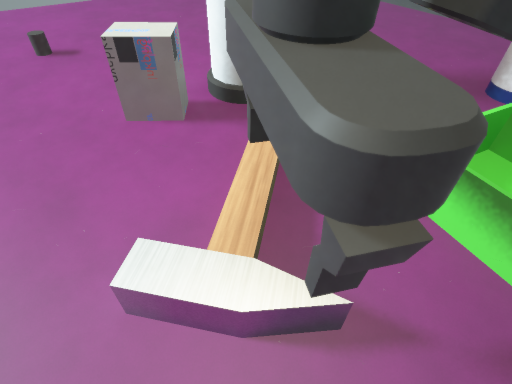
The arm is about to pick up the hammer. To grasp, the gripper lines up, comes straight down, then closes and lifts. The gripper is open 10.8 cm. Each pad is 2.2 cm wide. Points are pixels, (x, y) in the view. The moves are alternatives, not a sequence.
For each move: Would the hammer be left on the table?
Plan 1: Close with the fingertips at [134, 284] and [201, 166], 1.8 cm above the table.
Yes.
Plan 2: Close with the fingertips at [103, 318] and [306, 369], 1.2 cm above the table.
Yes.
